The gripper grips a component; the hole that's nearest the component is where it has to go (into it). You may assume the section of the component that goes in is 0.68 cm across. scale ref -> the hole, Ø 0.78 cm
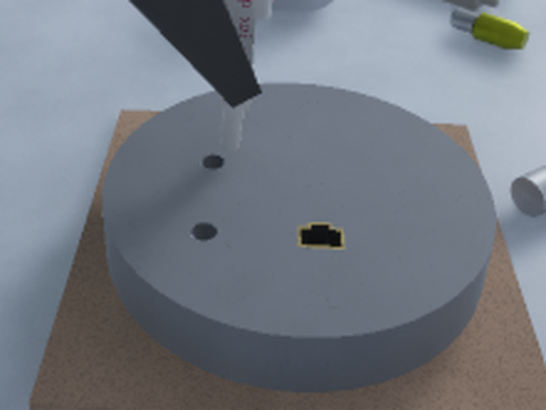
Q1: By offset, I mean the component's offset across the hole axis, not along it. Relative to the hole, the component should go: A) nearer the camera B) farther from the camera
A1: A
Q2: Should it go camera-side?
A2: Yes.
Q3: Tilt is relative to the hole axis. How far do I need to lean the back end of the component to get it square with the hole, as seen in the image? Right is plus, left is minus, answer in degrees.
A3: -4.1°
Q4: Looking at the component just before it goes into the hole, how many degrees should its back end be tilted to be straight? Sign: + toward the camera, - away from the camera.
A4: +5.0°
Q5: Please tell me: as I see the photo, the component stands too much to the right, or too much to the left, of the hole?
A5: Too much to the right
